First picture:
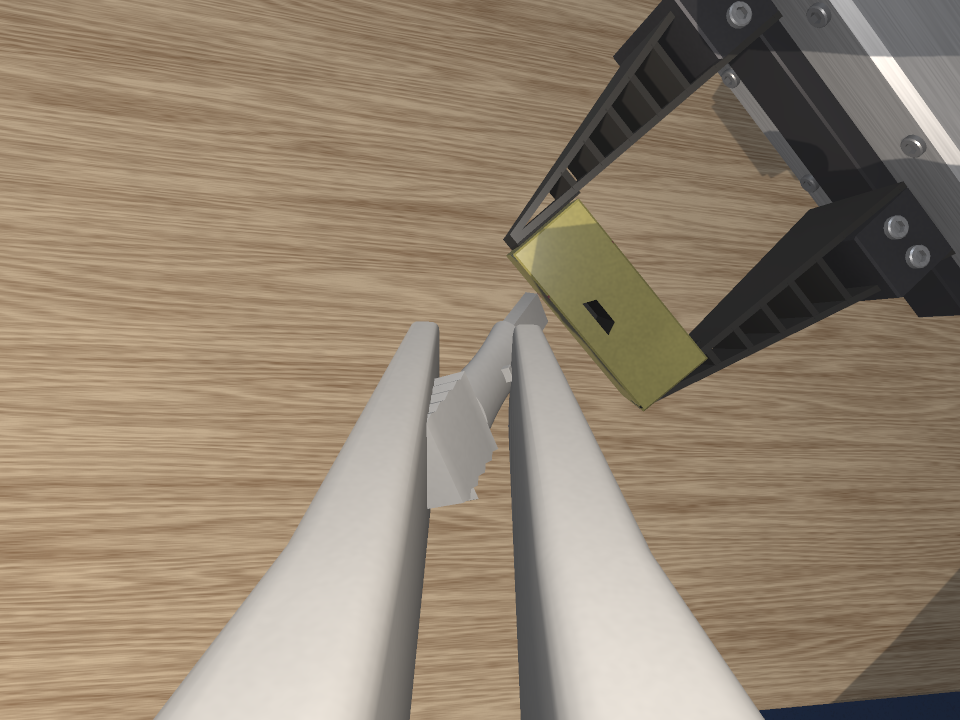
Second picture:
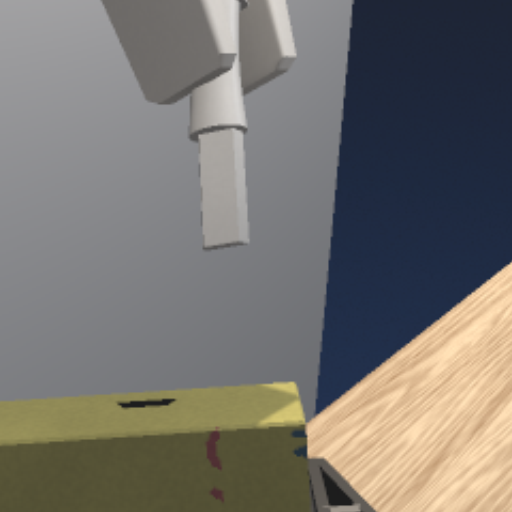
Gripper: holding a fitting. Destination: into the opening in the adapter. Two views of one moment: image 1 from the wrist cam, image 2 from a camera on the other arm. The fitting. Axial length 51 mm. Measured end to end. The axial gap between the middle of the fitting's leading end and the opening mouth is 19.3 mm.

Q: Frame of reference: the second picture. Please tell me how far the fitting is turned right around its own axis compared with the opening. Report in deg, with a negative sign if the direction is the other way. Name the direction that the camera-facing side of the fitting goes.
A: -20
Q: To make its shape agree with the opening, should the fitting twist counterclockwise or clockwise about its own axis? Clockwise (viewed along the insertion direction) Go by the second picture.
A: counterclockwise
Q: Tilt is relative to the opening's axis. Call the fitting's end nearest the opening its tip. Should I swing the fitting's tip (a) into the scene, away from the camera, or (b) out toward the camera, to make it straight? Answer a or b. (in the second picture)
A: a
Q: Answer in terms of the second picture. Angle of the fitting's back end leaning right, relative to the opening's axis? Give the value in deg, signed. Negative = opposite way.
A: 2
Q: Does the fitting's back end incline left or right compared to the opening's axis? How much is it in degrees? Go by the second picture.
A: right, 2°
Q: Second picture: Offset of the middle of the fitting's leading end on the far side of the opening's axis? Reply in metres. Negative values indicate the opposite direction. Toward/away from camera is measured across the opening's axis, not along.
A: 0.009
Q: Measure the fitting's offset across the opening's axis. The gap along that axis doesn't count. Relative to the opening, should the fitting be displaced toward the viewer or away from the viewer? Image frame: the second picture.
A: Toward the viewer
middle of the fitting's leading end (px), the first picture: [538, 308]
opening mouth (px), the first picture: [600, 315]
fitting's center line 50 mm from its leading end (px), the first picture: [430, 462]
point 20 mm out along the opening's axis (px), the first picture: [624, 323]
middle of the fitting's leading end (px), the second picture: [223, 245]
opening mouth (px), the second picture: [146, 403]
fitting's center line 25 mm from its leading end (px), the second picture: [215, 87]
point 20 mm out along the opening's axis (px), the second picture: [135, 257]
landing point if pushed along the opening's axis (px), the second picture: [231, 377]
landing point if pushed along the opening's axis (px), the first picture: [526, 302]
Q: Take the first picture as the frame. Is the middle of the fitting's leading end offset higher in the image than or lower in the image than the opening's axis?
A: higher
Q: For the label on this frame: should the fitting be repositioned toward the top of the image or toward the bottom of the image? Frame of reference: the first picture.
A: Bottom
